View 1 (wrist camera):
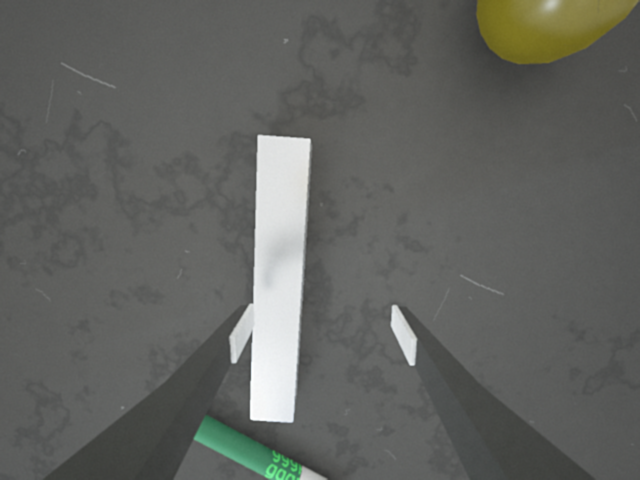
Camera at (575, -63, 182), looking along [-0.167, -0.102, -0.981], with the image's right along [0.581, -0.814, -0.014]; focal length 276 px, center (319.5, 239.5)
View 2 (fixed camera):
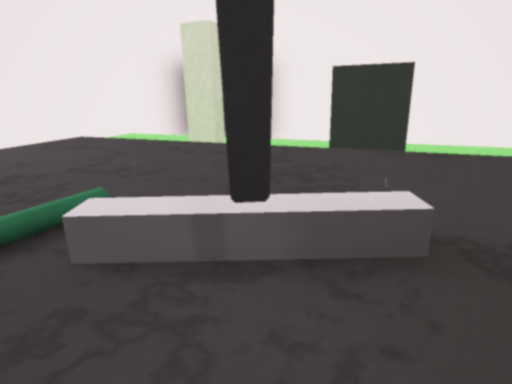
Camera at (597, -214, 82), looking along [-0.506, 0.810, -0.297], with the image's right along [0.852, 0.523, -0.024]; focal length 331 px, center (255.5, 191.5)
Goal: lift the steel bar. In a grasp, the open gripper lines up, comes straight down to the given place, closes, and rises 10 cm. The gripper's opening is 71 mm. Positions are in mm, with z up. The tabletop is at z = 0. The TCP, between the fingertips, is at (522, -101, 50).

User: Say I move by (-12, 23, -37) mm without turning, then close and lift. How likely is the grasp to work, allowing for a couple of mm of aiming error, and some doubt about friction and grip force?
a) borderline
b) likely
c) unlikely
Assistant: b

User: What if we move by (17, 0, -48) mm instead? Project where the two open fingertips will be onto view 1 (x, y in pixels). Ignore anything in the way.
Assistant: (285, 262) and (390, 263)

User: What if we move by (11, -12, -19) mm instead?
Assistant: (289, 297) and (412, 298)
